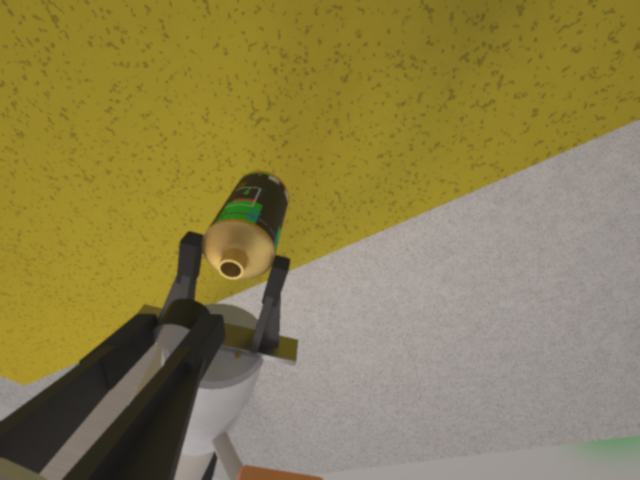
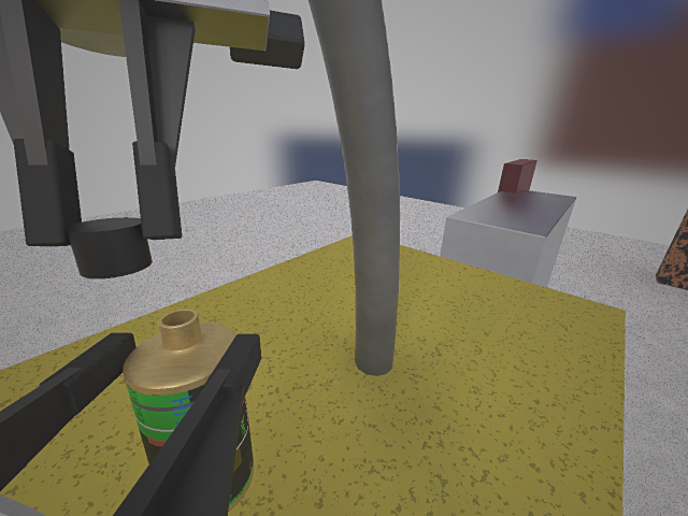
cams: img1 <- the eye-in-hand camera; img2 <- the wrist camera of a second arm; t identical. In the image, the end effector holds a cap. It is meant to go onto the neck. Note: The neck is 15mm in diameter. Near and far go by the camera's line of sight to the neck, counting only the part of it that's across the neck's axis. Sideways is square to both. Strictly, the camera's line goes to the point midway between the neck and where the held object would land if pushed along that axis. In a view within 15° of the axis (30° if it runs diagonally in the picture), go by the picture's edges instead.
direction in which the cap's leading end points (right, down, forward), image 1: [0.02, -0.57, 0.82]
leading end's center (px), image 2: [118, 267]
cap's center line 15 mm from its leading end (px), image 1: [177, 337]
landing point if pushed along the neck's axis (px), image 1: [208, 277]
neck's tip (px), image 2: [178, 317]
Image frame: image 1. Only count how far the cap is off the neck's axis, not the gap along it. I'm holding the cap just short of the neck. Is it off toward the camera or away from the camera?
It's off away from the camera.
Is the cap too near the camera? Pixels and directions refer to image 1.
No
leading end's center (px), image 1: [189, 312]
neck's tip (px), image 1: [230, 269]
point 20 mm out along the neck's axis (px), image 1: [219, 295]
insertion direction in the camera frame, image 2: [-0.01, 0.94, 0.34]
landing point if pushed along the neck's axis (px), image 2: [134, 331]
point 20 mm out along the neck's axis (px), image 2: [170, 274]
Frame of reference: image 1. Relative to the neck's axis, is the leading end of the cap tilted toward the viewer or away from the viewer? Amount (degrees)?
0°
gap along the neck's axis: 27 mm
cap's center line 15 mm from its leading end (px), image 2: [107, 226]
